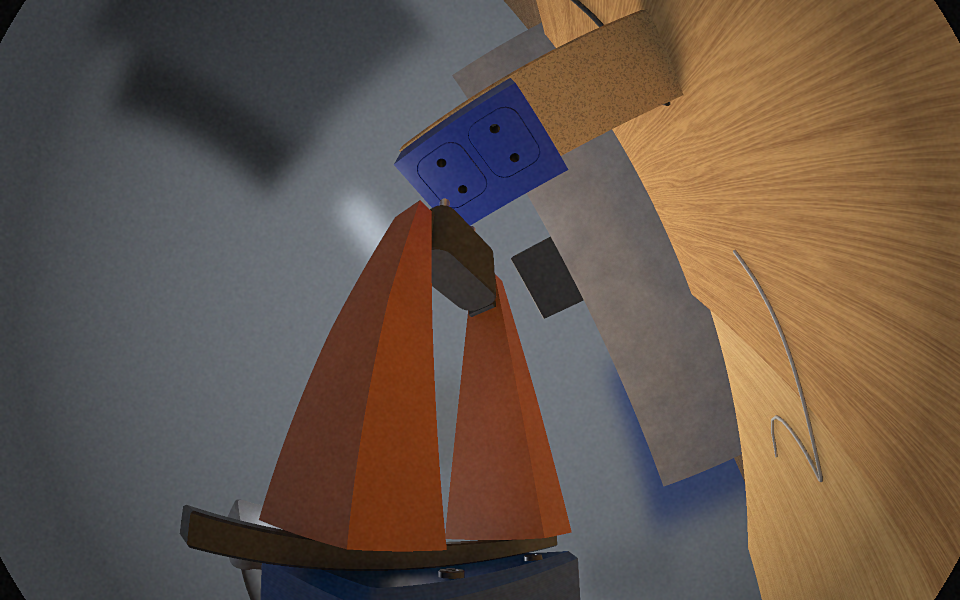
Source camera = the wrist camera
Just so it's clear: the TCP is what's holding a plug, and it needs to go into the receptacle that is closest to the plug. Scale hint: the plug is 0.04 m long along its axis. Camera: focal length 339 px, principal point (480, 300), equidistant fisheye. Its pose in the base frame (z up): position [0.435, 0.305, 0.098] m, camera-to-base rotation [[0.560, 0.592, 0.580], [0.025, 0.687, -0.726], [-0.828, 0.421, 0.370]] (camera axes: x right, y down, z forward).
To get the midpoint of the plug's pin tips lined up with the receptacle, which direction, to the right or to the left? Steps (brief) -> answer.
Tip at (458, 215), receptacle at (452, 176)
Gap along the axis ≈ 36.3 mm
Pushed straight in, it lands at (460, 183)
Its miss has a component of 8.5 px to the right
Scale that way ≈ 1.88 px/mm
Offset = 8.5 / 1.88 = 4.5 mm
Final answer: left
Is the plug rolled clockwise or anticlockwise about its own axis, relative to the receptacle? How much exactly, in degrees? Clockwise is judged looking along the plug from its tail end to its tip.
anticlockwise, 1 degree
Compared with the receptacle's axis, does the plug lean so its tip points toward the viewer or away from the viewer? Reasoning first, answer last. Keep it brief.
If it were straight, the plug would be seen about 29° from end-on
It's seen about 38° from end-on
Its tail end leans 38 - 29 = 9° away from the viewer, so its tip points toward the viewer
Final answer: toward
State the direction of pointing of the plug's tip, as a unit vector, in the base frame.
[-0.12, -0.99, -0.09]
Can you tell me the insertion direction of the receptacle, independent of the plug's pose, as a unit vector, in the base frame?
[0.00, -1.00, 0.00]
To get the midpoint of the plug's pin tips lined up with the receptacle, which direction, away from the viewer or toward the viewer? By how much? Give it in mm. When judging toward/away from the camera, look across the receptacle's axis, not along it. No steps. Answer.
toward, 3.7 mm
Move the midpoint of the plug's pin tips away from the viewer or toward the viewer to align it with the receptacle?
toward
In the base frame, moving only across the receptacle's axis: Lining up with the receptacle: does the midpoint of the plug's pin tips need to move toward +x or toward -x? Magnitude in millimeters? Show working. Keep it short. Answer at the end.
Move to the right ≈ -4.5 mm, along [0.65, 0.00, -0.76]
Move away from the viewer ≈ -3.7 mm, along [0.76, 0.00, 0.65]
x: -4.5 × 0.65 + -3.7 × 0.76 = -5.7 mm
Final answer: -x, 5.7 mm
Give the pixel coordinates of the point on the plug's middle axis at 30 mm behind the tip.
(456, 263)
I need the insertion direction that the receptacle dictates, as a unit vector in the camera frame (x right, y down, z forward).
[-0.02, -0.69, 0.73]
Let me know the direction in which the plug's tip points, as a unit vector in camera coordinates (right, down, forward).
[-0.02, -0.79, 0.62]
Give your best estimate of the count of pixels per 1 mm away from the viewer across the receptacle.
1.7
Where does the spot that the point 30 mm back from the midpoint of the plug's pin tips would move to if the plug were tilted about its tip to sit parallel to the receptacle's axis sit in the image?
(456, 254)
